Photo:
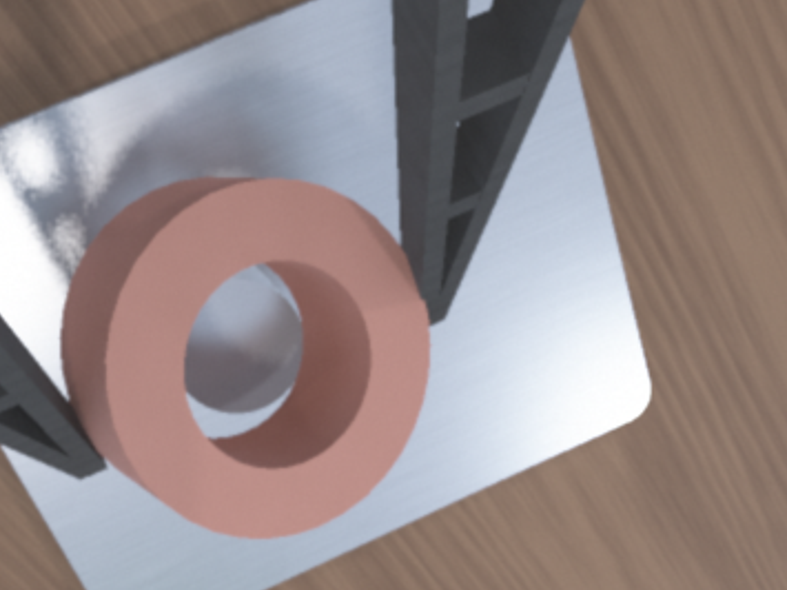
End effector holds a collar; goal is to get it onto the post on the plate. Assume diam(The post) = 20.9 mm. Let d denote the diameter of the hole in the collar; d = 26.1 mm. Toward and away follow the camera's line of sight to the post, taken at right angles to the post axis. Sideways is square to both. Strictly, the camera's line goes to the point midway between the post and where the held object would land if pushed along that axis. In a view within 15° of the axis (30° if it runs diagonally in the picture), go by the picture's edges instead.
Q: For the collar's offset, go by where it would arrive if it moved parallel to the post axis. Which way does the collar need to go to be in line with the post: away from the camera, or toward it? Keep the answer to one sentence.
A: It needs to go away from the camera.
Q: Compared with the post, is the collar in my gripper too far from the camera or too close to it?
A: It's too close to the camera.
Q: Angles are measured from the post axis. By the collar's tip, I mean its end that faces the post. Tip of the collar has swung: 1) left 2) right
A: 1
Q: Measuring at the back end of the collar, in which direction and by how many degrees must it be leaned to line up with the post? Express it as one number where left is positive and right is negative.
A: +16°
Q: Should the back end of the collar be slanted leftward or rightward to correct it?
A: It should be slanted leftward.
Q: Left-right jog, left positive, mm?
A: -2.1 mm
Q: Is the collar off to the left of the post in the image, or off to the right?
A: It's off to the left.
